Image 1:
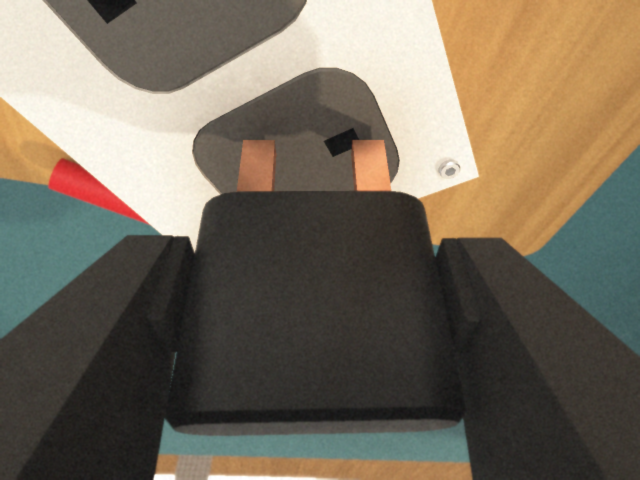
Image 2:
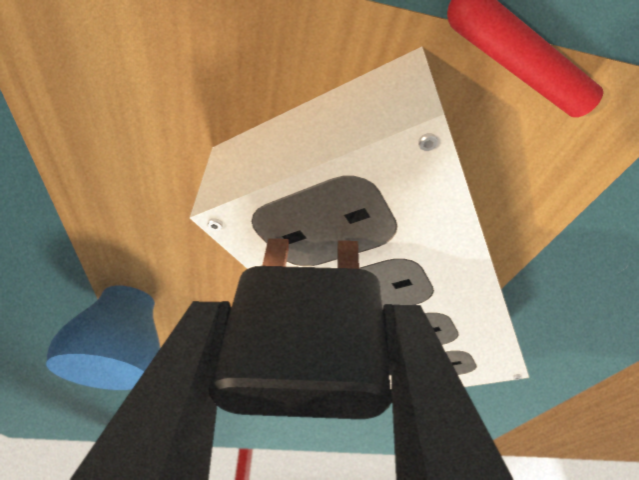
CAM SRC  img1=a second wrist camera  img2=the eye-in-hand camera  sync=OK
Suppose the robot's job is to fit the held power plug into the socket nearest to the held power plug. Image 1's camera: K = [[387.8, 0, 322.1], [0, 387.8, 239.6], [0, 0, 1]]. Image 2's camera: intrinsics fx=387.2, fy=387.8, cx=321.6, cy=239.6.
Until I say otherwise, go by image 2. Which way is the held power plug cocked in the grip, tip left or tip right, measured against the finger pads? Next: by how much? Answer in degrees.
1° right

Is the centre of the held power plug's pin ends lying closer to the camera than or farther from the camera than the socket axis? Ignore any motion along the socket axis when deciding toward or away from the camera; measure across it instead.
farther

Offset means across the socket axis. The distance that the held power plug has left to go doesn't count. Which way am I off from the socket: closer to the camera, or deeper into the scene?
Deeper into the scene.

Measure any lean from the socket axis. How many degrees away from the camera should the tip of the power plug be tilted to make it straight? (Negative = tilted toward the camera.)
-10°

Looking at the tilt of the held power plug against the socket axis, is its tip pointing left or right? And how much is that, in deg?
1° right

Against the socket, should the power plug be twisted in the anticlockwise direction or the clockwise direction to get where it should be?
anticlockwise

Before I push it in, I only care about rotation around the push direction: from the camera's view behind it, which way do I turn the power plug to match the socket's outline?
Counterclockwise

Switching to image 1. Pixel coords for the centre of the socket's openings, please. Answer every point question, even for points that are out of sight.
(297, 162)

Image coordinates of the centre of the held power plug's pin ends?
(313, 145)

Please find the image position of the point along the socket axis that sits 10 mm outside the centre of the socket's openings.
(295, 191)

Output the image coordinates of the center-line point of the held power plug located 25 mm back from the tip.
(315, 248)

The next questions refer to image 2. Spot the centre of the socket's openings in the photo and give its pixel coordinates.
(324, 227)

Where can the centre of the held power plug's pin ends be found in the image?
(313, 243)

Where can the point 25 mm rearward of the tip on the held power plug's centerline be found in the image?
(308, 303)

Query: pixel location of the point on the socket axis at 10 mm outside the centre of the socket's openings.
(324, 252)

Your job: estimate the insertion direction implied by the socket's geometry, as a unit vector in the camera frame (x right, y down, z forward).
[0.02, -0.77, 0.64]

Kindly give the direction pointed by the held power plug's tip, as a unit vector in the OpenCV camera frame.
[0.04, -0.64, 0.77]

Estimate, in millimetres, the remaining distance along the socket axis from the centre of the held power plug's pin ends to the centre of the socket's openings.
2.0 mm

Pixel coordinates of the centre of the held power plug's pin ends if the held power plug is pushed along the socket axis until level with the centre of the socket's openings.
(313, 238)

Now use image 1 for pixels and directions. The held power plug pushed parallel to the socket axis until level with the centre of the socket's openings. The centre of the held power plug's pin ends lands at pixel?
(313, 140)

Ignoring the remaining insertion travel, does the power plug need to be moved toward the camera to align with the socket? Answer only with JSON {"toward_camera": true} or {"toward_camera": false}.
{"toward_camera": false}

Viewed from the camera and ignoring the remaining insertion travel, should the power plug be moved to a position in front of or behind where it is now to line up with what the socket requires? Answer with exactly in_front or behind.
behind
